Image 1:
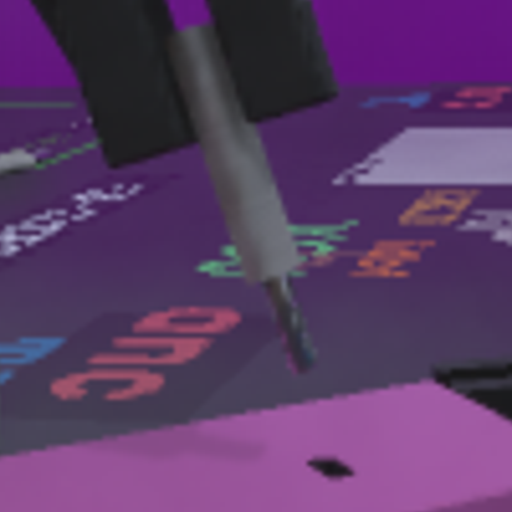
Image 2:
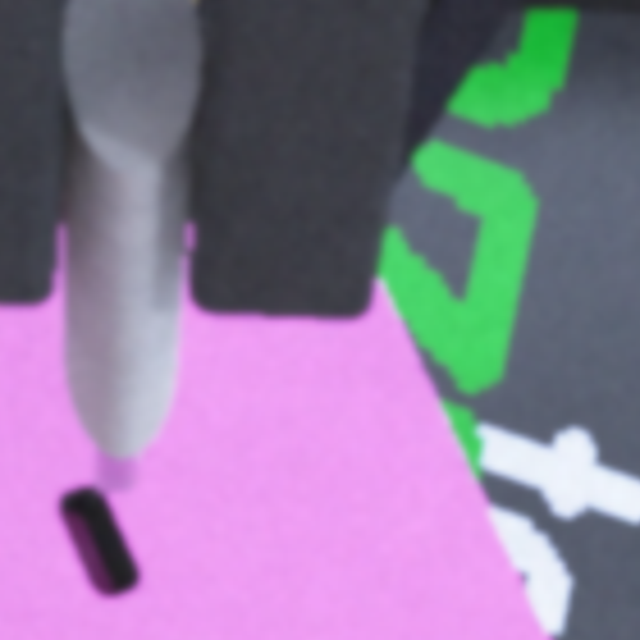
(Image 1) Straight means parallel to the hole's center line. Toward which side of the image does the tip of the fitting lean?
Right

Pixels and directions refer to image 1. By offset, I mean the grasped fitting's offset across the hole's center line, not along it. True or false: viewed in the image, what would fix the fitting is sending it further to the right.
True

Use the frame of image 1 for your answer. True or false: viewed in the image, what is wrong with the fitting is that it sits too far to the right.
False

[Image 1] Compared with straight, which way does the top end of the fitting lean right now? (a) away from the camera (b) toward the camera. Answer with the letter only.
a

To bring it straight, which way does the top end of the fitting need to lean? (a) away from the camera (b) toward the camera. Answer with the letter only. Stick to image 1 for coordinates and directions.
b

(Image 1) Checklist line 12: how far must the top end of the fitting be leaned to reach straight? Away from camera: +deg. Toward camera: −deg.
-7.8°

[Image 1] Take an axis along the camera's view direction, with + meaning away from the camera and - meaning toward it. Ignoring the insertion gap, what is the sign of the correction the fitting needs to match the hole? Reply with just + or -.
-

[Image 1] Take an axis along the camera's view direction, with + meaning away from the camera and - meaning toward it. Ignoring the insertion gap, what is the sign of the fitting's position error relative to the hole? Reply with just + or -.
+

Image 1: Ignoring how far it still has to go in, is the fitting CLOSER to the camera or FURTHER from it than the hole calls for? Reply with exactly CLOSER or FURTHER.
FURTHER
